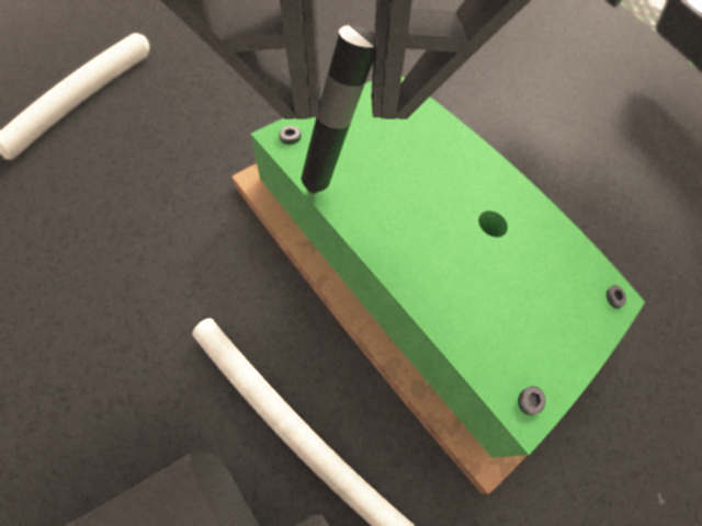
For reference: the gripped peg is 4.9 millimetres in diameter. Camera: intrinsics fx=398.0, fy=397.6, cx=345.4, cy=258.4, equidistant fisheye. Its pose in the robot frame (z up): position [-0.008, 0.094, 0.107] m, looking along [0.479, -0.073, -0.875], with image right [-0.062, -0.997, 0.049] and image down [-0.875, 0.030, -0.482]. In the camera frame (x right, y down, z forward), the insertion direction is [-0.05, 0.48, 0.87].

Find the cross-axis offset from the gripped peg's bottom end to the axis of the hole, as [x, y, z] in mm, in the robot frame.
[-7.0, -30.5, 0.0]

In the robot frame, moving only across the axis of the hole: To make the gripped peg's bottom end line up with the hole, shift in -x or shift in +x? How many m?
-x, 0.0070 m
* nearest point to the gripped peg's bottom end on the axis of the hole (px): (493, 222)
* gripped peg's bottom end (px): (312, 190)

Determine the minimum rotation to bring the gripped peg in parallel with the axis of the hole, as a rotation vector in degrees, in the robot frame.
[-11, 0, 0]

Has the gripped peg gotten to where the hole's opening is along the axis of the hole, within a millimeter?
yes

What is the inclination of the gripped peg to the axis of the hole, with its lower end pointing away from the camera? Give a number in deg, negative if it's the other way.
-4

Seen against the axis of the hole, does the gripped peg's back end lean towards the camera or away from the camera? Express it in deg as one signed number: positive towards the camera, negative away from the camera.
-4

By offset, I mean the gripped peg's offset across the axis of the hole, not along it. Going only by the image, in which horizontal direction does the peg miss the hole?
Leftward

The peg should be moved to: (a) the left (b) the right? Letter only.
b
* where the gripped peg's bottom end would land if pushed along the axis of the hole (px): (312, 191)
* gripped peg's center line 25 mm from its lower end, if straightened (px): (309, 63)
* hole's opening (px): (493, 223)
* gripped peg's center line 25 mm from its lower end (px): (350, 66)
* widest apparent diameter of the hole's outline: 32 px
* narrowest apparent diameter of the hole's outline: 24 px
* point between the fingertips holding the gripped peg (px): (345, 107)
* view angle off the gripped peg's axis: 40°

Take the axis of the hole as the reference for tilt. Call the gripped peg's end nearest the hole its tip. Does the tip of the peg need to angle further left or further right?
Further right
